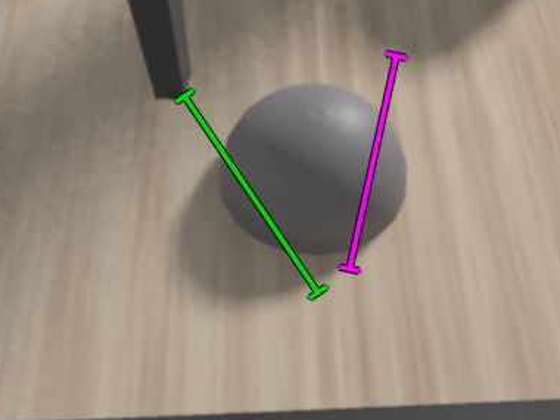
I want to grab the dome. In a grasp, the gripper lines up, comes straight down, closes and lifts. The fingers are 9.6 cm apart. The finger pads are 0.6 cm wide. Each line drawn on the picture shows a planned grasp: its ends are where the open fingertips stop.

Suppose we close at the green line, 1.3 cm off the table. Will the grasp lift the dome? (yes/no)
no
